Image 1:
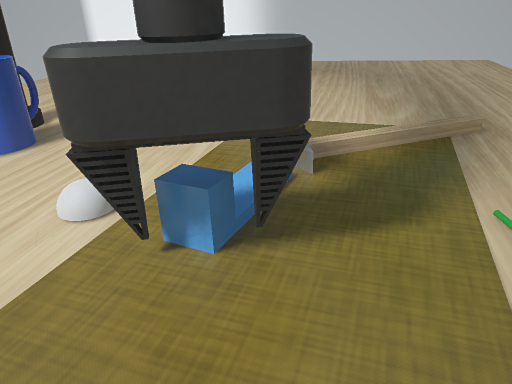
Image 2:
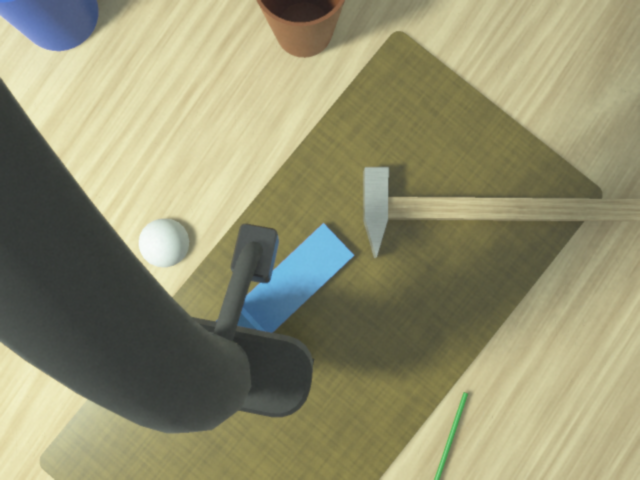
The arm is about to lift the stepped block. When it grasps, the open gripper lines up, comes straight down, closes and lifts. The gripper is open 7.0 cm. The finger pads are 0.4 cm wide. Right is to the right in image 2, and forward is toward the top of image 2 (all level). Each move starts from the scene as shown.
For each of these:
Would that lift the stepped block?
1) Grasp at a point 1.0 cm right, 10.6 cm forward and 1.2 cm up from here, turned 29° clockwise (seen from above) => No
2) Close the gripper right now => No
